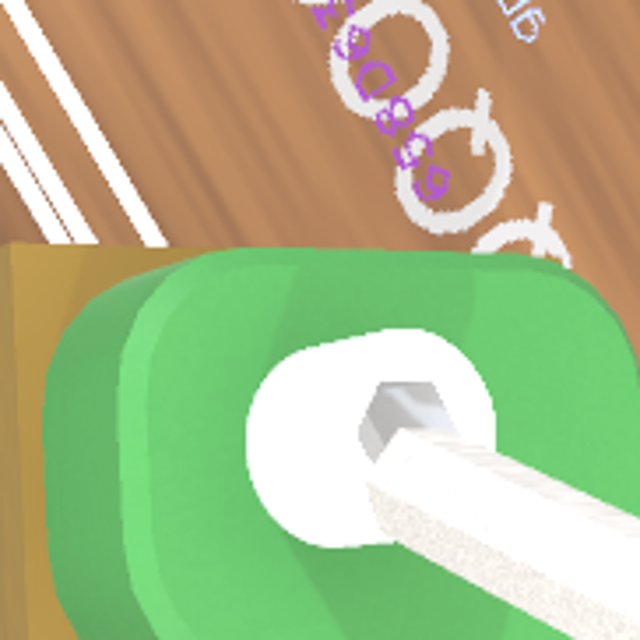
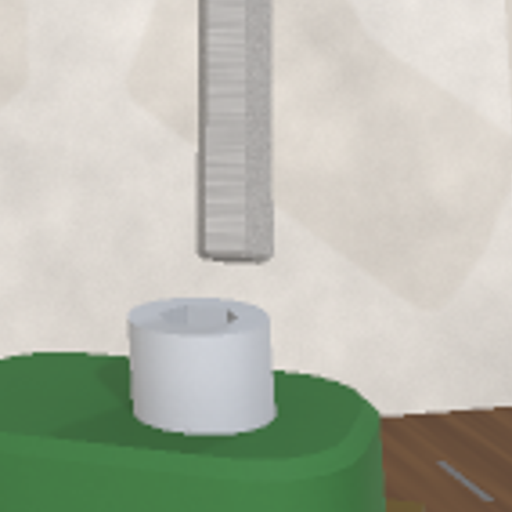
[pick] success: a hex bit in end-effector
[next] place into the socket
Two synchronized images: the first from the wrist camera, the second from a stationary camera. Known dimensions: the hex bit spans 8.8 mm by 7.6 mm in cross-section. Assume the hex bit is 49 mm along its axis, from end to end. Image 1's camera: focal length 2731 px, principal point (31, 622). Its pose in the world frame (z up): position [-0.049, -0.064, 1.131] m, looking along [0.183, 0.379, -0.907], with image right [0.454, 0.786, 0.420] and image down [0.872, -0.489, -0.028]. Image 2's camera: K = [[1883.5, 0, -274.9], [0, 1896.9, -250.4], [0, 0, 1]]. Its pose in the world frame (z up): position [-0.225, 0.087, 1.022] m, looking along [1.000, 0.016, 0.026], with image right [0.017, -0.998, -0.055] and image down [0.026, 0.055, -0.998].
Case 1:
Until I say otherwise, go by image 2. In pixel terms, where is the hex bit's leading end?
(234, 259)
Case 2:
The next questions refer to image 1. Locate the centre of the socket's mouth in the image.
(408, 434)
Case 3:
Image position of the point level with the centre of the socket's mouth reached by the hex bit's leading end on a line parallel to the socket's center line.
(369, 485)
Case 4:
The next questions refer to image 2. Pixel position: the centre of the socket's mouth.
(197, 316)
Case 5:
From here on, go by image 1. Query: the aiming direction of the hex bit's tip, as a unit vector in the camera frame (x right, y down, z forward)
[-0.43, -0.32, 0.85]
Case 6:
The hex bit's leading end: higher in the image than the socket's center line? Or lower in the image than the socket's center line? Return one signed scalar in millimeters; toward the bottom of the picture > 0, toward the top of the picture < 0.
3.2
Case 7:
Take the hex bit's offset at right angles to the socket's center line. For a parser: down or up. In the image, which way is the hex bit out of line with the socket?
down
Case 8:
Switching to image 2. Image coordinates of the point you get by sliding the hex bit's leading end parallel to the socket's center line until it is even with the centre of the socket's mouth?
(237, 309)
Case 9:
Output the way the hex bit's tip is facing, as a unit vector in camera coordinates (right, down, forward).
[-0.09, 0.94, -0.34]
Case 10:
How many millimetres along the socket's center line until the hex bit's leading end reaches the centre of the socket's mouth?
5.6 mm
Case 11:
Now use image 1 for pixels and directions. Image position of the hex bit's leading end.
(411, 479)
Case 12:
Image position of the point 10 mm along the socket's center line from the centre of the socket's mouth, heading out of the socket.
(486, 421)
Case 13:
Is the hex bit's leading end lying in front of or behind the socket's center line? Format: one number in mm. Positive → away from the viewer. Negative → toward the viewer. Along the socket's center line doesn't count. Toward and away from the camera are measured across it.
-4.0
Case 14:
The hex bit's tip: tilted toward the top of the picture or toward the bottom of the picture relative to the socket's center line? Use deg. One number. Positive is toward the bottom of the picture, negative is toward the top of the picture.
-20
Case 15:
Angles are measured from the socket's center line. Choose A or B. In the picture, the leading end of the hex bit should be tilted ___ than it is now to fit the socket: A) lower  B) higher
A
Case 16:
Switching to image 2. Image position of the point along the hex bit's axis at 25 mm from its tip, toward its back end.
(235, 40)
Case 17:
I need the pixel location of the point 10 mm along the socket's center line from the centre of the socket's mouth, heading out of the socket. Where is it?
(192, 225)
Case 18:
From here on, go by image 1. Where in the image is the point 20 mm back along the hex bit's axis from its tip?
(578, 564)
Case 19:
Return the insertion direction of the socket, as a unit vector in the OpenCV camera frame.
[-0.42, 0.03, 0.91]
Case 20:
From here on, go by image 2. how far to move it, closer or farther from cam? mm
closer, 2.7 mm
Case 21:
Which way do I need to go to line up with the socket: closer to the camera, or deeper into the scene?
Closer to the camera.
